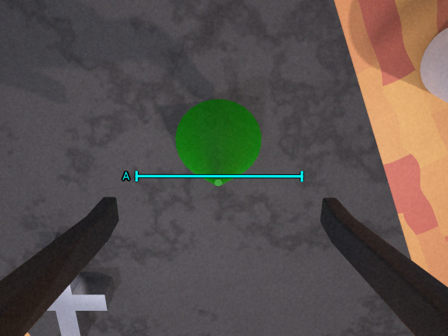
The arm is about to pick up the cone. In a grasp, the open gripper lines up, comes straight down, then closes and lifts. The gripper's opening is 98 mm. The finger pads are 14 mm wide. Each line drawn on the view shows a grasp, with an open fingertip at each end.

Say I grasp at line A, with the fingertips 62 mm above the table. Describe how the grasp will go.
It's held firmly, and lifts cleanly.
